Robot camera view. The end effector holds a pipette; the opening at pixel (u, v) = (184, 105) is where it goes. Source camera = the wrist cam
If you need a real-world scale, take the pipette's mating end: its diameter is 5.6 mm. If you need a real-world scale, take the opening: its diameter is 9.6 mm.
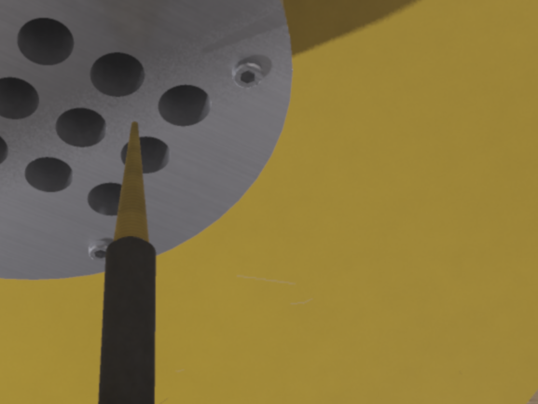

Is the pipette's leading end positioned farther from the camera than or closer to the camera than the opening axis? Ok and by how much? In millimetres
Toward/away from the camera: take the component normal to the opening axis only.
5.4 mm closer
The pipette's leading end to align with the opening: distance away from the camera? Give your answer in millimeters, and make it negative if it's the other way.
5.4
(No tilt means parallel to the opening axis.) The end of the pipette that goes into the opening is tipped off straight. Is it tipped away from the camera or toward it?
toward
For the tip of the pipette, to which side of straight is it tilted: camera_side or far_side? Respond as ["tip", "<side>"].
["tip", "camera_side"]
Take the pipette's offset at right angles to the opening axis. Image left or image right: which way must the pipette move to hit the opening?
Image right
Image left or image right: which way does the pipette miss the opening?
Image left
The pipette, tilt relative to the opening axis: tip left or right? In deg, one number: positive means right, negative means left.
1
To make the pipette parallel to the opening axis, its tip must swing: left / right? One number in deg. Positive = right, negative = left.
-1
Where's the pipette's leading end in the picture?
(134, 123)
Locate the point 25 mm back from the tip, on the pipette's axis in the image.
(131, 241)
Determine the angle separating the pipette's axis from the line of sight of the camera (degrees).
45
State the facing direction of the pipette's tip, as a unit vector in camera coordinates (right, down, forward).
[0.03, -0.81, 0.58]
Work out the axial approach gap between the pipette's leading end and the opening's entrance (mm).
10.6
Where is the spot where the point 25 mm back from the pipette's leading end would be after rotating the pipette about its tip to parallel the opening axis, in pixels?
(134, 234)
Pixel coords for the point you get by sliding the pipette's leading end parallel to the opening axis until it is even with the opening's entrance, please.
(134, 83)
